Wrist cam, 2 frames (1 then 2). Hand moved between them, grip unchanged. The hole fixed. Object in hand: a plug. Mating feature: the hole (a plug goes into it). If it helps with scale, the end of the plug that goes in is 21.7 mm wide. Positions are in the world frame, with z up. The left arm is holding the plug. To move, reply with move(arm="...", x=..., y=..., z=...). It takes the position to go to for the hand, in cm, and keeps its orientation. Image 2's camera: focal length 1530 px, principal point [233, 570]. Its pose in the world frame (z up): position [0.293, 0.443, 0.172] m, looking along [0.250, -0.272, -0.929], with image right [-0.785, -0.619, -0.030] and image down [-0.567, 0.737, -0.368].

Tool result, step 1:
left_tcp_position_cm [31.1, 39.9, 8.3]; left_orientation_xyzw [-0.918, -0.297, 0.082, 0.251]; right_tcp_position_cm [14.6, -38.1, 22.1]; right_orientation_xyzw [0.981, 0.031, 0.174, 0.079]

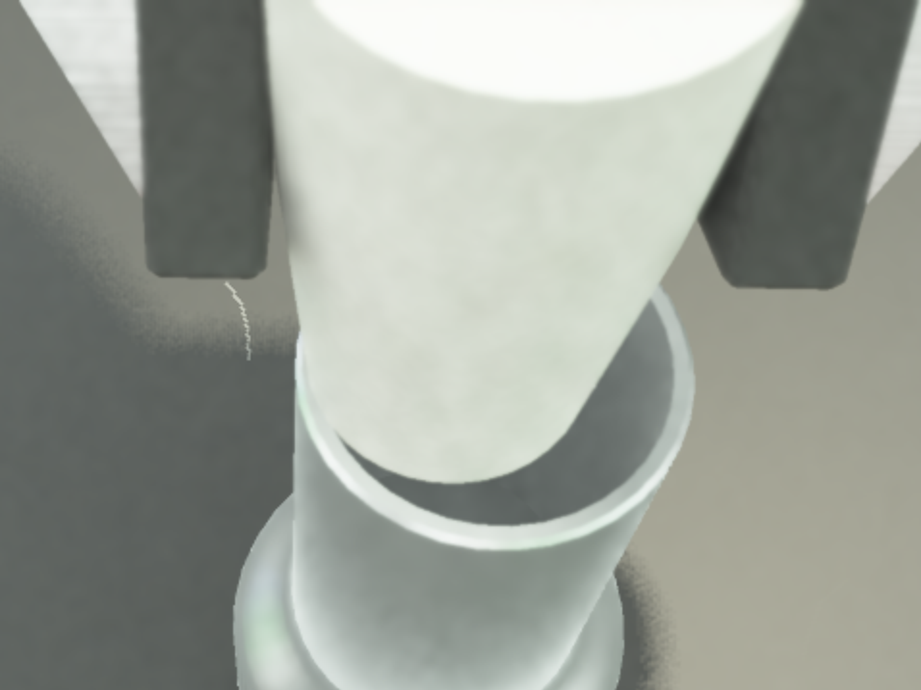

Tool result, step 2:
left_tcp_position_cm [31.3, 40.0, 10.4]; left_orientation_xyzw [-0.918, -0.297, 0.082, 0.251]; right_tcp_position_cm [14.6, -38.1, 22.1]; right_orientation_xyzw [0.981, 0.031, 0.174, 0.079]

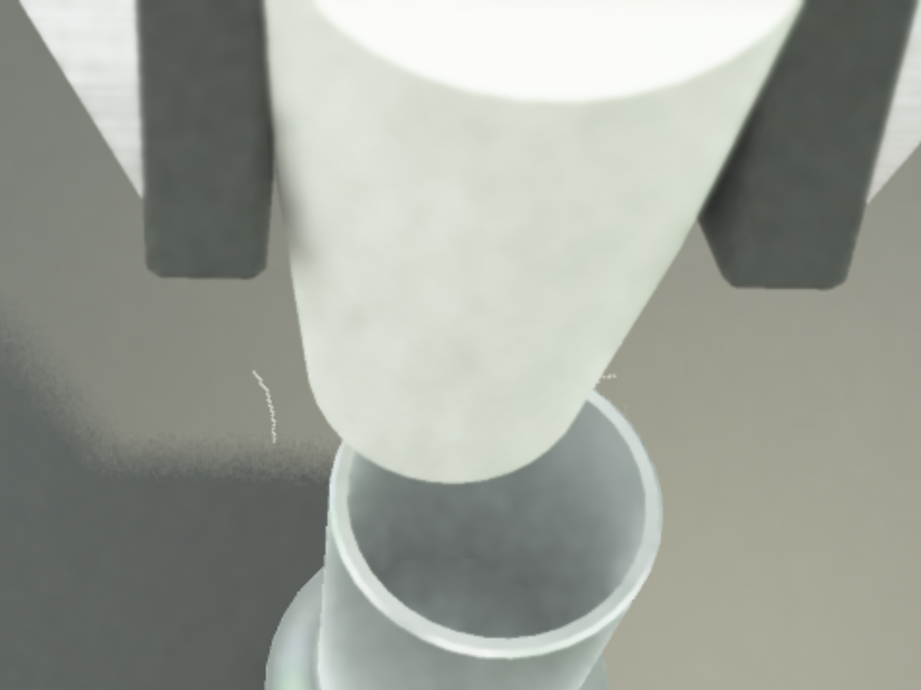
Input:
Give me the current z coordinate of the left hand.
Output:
10.4

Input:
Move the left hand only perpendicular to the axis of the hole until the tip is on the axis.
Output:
move(arm="left", x=30.8, y=39.7, z=10.4)

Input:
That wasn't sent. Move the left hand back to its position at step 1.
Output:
move(arm="left", x=31.1, y=39.9, z=8.3)

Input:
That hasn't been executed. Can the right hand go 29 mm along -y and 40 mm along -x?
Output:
move(arm="right", x=10.6, y=-41.0, z=22.1)
